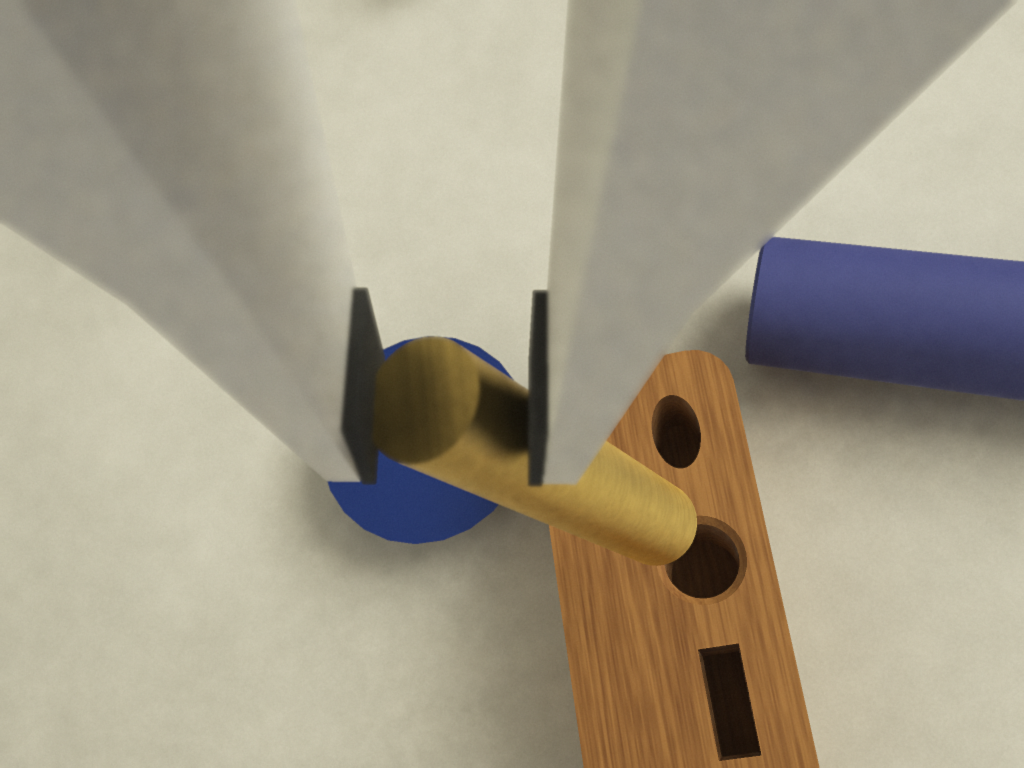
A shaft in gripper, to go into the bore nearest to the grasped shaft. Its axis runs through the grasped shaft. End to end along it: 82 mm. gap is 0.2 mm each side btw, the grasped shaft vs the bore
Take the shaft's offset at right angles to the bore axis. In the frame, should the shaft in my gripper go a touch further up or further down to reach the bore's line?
down
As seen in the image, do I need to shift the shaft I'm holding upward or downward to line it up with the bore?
downward
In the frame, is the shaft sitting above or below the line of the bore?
Above
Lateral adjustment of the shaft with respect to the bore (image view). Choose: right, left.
Right
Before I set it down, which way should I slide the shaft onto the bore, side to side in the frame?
Right
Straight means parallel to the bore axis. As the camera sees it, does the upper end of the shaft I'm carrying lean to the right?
No
